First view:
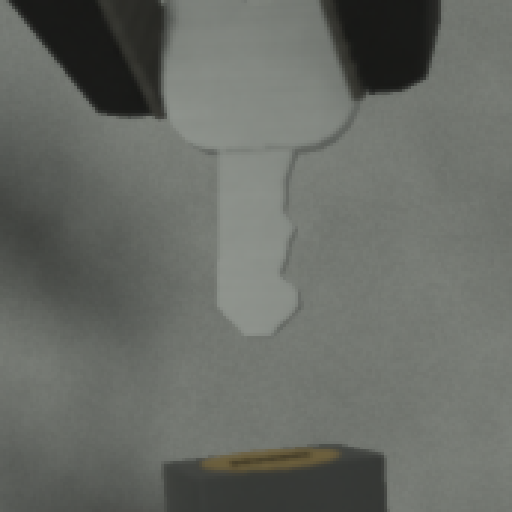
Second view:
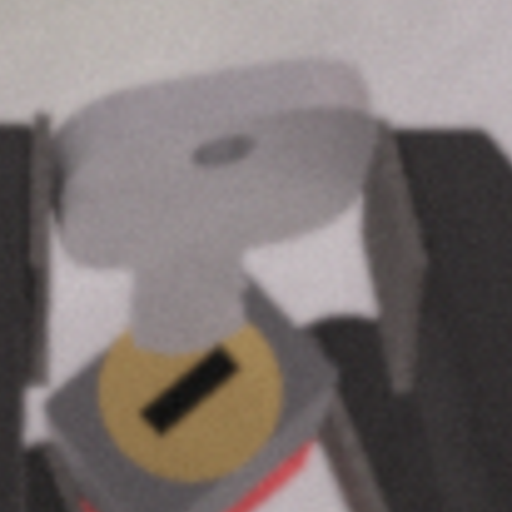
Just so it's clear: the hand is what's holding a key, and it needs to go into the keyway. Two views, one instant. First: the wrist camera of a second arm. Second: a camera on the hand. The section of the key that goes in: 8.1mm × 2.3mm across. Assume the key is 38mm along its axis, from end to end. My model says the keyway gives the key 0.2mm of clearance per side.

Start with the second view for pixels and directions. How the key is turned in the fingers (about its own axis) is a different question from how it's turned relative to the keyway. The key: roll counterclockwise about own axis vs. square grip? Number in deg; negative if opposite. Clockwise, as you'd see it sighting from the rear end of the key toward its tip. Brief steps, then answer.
Across its tip, its midline runs from (168,340) to (201,334)
Square in the fingers, that would run from (168,337) to (201,337)
So it's rolled about 12° counterclockwise
=> 12
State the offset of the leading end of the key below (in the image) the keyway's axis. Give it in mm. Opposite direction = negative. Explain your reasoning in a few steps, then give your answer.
Tip at (185,337), keyway at (190,390)
Gap along the axis ≈ 12.2 mm
Pushed straight in, it lands at (181,376)
Its miss has a component of 14.1 px up in the image
Scale that way ≈ 12.68 px/mm
Offset = 14.1 / 12.68 = 1.1 mm
=> -1.1
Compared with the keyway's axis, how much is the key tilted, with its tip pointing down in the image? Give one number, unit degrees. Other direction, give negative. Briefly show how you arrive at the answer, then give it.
Tip at (185,337)
30 mm back along its center line: (213,154)
If it were straight, that would be at (195,214)
The difference has a component of 61.5 px up in the image
At about 15.77 px/mm, that's 61.5 / 15.77 = 3.9 mm
Its rear end leans asin(3.9 / 30) = 7° that way, so its tip points down in the image
=> 7
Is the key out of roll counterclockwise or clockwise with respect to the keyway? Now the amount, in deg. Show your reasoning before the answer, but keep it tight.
Across its tip, its midline runs from (168,340) to (201,334)
Matched to the keyway, that would run from (172,347) to (197,327)
So it's rolled about 29° clockwise
=> clockwise, 29 degrees
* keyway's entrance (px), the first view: (270,459)
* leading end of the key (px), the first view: (259,337)
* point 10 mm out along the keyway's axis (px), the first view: (263,359)
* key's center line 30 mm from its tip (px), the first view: (262,29)
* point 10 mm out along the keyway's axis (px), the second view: (193,359)
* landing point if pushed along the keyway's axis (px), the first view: (268,458)
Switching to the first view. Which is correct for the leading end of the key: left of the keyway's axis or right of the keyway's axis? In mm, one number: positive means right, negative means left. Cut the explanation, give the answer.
-0.2
